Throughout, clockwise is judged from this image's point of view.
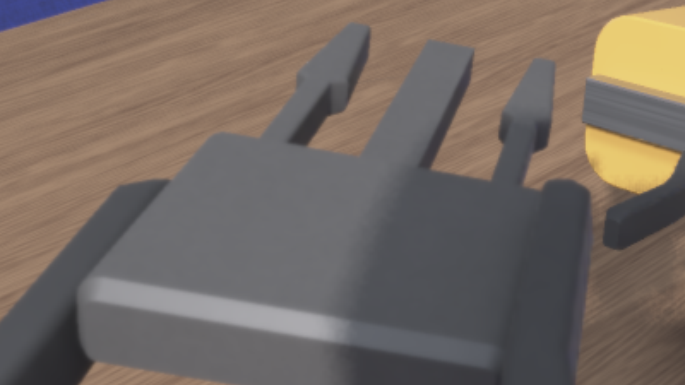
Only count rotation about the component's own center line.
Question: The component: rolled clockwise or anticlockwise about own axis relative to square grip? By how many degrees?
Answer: clockwise, 12 deg
